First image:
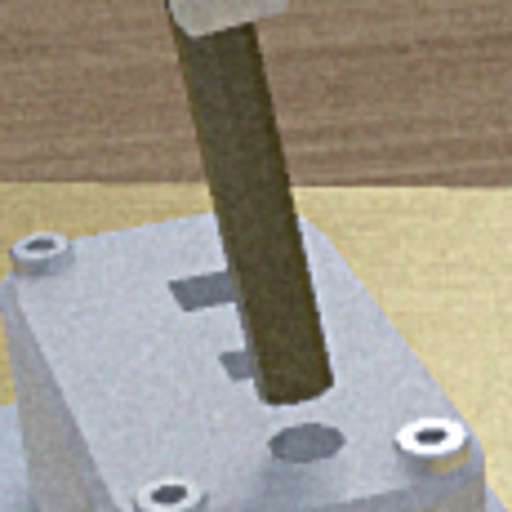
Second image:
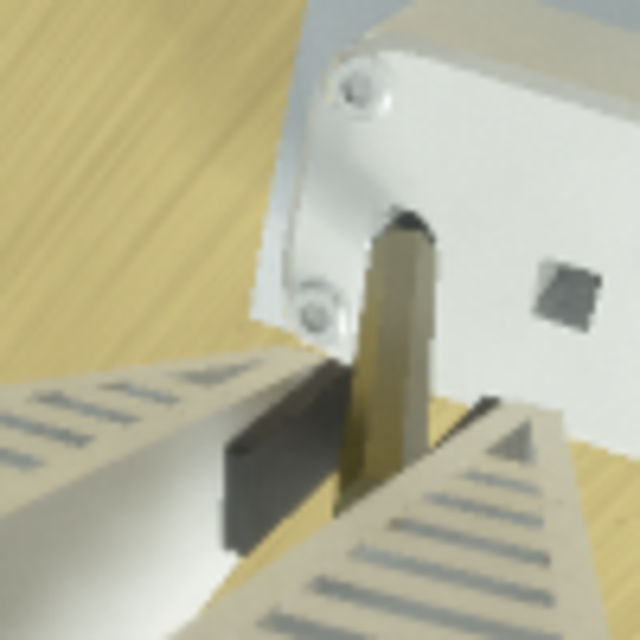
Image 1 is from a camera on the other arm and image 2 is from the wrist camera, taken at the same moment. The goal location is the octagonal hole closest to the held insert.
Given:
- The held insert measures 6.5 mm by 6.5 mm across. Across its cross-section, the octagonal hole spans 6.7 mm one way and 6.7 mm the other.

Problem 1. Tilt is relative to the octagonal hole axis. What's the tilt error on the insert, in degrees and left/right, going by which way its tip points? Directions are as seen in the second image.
17° left

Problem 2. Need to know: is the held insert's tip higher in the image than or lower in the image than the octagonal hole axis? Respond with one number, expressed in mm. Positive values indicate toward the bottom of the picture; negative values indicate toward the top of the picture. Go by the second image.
+0.4

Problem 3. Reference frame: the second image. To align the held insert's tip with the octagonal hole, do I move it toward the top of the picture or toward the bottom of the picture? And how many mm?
up, 0.4 mm

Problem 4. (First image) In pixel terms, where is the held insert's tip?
(297,396)

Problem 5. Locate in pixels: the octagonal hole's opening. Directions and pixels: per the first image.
(306,442)

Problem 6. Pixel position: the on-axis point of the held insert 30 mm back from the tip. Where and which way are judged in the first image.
(220,60)

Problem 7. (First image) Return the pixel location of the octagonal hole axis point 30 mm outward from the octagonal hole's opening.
(277,128)

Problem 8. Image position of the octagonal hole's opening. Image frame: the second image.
(402,242)

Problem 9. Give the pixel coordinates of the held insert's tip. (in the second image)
(403,260)

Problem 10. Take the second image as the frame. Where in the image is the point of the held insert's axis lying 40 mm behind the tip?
(385,448)

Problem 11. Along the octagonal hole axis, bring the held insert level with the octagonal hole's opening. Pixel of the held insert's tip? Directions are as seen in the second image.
(416,246)

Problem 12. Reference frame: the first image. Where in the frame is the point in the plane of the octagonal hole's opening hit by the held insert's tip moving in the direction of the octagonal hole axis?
(301,435)
